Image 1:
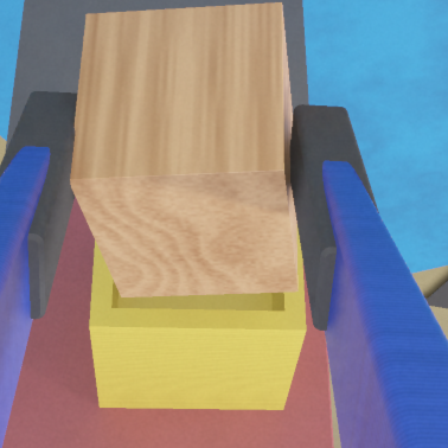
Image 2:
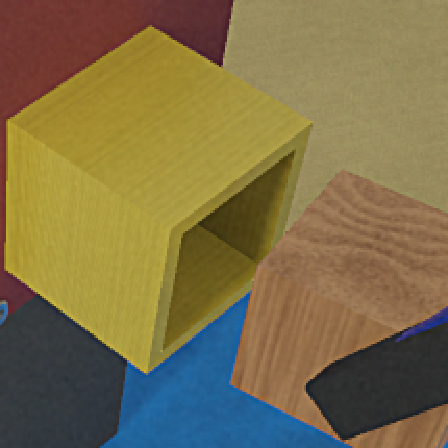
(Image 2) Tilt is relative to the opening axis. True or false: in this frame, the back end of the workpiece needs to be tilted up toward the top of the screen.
False

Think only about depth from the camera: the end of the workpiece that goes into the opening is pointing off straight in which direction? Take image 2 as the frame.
Toward the camera

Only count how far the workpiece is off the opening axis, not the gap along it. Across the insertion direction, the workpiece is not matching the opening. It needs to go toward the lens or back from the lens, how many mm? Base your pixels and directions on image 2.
Back from the lens, 4 mm.

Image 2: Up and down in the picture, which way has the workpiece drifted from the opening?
Up
